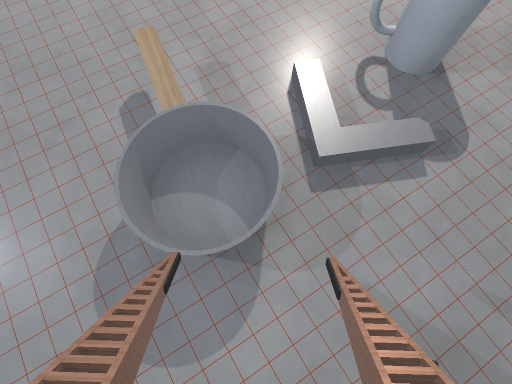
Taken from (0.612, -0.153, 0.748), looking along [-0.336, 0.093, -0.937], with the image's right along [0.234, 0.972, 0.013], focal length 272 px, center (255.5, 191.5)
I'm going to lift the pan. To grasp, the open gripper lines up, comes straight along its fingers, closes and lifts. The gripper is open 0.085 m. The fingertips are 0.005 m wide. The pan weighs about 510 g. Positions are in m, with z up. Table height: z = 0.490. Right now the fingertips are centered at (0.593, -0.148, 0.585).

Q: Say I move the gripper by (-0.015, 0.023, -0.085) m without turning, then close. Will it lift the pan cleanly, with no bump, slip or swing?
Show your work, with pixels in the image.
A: Open fingertips: (226, 245) and (320, 248)
Their height above the table: 0.010 m
Way in: a finger hits the pan at (219, 251).
Answer: No.

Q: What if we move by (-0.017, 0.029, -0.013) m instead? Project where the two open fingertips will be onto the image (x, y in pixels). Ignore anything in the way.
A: (225, 222) and (354, 227)
